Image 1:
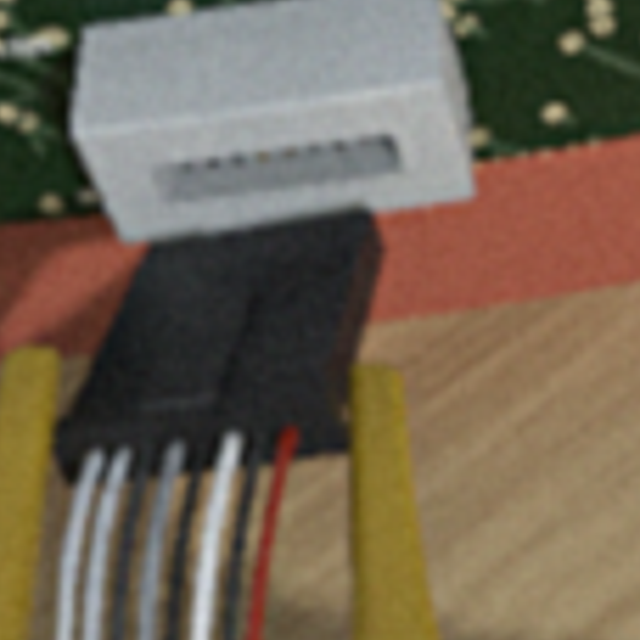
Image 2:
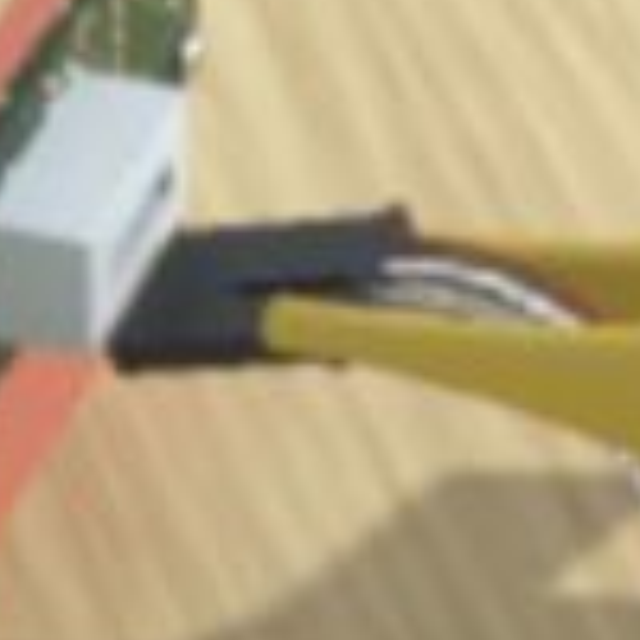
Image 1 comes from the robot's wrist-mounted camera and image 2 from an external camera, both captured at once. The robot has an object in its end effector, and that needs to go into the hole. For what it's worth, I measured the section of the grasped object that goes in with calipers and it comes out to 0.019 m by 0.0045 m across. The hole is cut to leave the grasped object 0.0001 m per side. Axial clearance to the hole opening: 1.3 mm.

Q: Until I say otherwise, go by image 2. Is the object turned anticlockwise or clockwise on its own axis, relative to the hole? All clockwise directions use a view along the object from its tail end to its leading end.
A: anticlockwise
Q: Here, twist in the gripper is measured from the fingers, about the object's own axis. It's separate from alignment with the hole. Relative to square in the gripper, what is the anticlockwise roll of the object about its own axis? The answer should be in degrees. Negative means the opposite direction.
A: 19
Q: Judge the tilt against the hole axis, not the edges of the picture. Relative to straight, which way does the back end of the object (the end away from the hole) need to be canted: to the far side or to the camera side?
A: Far side
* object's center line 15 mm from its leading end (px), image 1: (227, 350)
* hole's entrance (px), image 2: (140, 224)
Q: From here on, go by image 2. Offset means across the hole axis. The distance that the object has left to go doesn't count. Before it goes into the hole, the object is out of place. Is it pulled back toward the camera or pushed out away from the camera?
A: Pushed out
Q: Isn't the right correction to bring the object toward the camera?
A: Yes
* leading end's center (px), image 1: (265, 246)
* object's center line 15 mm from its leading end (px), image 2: (271, 293)
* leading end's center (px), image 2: (143, 302)
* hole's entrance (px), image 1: (275, 170)
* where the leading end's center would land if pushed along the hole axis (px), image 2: (131, 300)
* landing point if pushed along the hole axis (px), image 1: (266, 234)
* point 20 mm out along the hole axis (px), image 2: (329, 262)
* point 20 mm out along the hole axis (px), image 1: (272, 377)
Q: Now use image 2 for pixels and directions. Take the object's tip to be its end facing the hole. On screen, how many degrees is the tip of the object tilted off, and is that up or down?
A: 13°, down
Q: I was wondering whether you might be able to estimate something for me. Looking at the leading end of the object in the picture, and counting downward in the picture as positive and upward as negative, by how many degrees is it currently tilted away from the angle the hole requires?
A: +13°
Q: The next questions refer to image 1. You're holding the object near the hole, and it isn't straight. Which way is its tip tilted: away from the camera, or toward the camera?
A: away
